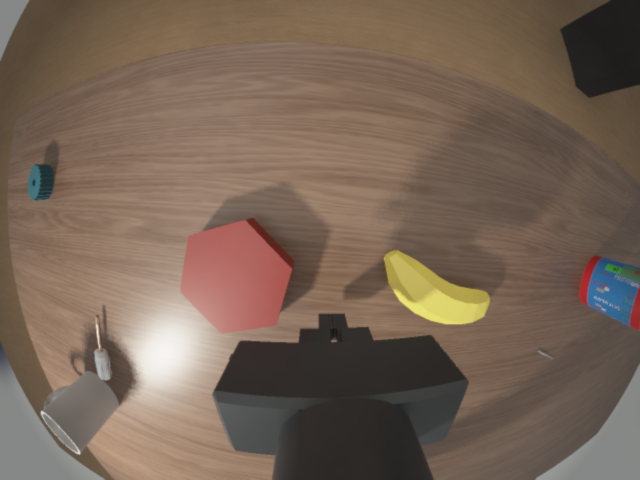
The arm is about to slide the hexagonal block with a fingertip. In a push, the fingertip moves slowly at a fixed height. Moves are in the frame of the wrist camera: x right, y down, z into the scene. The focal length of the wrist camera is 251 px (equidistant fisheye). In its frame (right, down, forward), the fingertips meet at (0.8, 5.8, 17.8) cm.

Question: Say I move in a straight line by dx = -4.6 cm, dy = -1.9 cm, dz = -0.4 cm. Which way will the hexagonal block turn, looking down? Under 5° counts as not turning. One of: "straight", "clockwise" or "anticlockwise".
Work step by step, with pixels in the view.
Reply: The push goes from (331, 319) to (267, 294).
In the view, it goes mostly left.
The center of mass is at (235, 277).
The push's line passes through the center of mass.
Pushing left, through the center of mass, slides it with almost no turn.
Answer: straight

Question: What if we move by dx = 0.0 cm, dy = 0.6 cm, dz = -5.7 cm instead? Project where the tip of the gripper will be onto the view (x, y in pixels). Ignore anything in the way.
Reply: (335, 361)

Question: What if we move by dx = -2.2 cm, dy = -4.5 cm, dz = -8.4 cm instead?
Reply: (283, 273)
